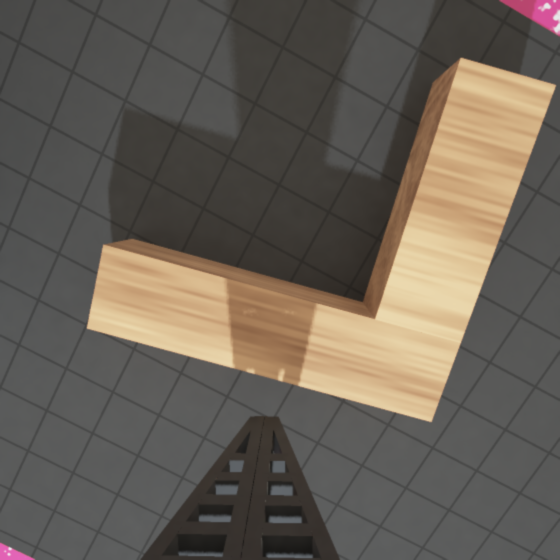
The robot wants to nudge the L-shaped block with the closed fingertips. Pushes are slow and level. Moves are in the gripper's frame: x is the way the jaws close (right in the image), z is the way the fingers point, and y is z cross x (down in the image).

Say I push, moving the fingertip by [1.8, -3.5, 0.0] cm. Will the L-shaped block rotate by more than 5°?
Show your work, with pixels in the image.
The push goes from [264, 424] to [317, 325].
In the image, it goes mostly up.
The center of mass is at [340, 279].
The push's line passes through the center of mass.
Pushing up, through the center of mass, slides it with almost no turn.
Answer: No.

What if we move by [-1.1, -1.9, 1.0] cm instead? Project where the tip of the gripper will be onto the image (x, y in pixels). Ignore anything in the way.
[234, 361]
